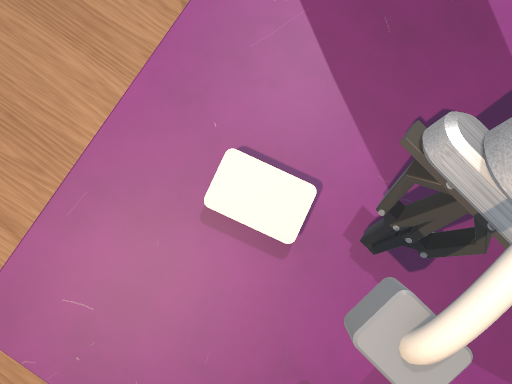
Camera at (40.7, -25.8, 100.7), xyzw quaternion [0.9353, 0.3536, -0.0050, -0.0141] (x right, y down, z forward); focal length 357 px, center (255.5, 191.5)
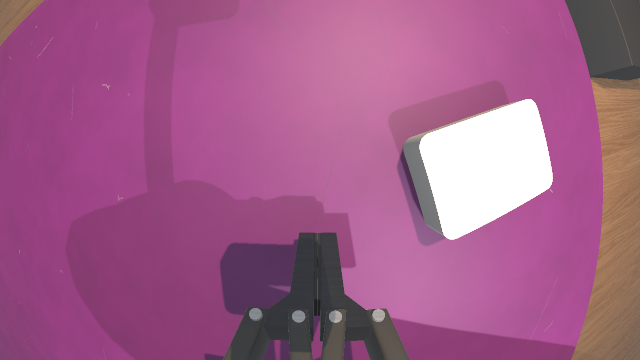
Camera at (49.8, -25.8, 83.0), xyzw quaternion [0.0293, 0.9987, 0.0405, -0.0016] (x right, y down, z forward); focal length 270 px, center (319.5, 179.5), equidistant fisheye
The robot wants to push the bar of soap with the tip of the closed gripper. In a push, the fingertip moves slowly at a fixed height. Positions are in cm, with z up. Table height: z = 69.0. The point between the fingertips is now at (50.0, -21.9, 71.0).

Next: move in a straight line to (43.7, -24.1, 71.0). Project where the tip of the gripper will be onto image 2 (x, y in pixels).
(445, 187)

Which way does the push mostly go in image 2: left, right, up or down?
right

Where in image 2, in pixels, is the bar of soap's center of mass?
(485, 163)

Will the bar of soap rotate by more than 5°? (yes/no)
no

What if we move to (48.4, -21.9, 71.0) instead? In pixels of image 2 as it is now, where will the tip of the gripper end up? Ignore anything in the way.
(352, 240)
